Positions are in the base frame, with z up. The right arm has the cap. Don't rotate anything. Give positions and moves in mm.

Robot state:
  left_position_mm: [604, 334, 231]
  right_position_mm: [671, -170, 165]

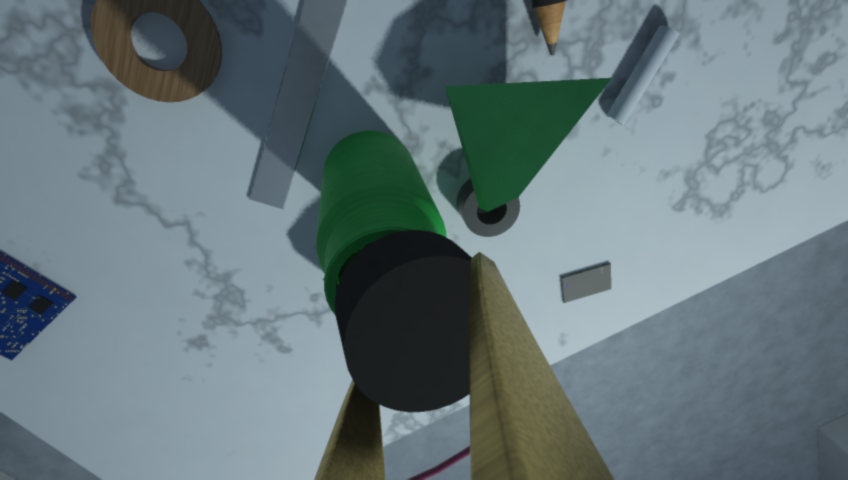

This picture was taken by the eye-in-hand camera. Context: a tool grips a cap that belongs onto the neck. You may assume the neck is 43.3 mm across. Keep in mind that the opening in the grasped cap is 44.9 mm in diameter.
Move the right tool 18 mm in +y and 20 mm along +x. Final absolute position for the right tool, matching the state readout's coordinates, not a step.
[691, -152, 165]
